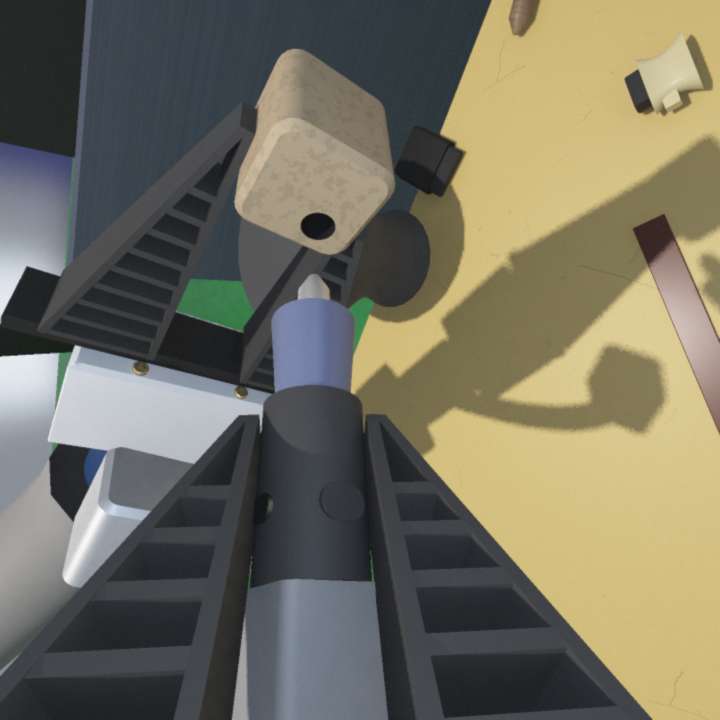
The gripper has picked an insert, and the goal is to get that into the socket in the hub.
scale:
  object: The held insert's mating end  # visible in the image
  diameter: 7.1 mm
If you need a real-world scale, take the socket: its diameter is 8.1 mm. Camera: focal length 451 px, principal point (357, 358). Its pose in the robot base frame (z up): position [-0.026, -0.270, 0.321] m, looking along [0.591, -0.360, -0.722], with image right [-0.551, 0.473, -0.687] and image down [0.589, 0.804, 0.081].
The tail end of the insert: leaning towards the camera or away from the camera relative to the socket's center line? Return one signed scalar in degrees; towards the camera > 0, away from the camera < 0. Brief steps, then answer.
Tip at (314, 278)
50 mm back along its center line: (312, 492)
If it were straight, that would be at (312, 492)
The difference has a component of 0.0 px away from the camera
At about 1.65 px/mm, that's 0.0 / 1.65 = 0.0 mm
Its tail end leans asin(0.0 / 50) = 0° that way
Answer: 0

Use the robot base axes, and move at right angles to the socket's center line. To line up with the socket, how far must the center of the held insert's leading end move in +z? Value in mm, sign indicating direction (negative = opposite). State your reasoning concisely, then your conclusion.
Move right ≈ 0.8 mm, along [-0.49, 0.44, -0.75]
Move away from the camera ≈ -7.5 mm, along [0.86, 0.09, -0.51]
z: 0.8 × -0.75 + -7.5 × -0.51 = 3.2 mm
Answer: 3.2

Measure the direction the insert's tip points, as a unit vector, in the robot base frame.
[-0.15, -0.89, -0.42]

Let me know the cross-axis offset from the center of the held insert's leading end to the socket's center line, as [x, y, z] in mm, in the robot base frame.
[-6.8, -0.3, 3.2]

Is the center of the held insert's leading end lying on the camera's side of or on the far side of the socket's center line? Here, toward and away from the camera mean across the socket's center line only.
far side

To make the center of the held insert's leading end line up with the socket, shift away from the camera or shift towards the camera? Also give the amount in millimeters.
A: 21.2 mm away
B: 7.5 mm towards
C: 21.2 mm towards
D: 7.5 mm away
B
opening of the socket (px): (318, 226)
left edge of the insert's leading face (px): (308, 278)
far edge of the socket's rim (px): (317, 240)
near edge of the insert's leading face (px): (314, 273)
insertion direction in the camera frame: [-0.04, -0.84, 0.54]
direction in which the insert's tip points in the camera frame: [-0.04, -0.84, 0.54]
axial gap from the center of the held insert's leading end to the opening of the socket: 9.0 mm
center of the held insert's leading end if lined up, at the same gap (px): (318, 254)
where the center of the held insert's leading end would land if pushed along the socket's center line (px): (314, 250)
